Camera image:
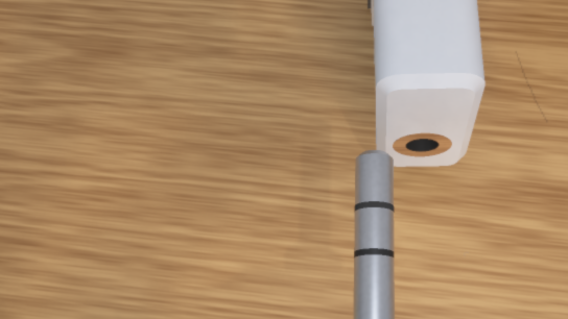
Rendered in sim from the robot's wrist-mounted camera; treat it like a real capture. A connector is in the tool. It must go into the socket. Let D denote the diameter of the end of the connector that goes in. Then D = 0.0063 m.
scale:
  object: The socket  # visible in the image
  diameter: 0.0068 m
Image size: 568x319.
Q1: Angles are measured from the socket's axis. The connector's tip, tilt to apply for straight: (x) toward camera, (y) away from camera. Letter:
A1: y
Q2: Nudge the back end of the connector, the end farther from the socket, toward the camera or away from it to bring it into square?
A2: Toward the camera
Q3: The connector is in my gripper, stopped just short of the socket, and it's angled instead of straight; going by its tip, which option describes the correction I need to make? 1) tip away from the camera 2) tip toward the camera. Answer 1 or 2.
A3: 1
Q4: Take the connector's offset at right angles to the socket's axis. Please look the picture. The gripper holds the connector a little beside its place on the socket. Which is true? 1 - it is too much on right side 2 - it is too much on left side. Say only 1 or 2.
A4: 2
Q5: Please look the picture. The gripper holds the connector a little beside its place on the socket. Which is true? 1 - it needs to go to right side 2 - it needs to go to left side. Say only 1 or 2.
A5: 1
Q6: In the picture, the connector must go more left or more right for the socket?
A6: More right
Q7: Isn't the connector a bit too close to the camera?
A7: Yes
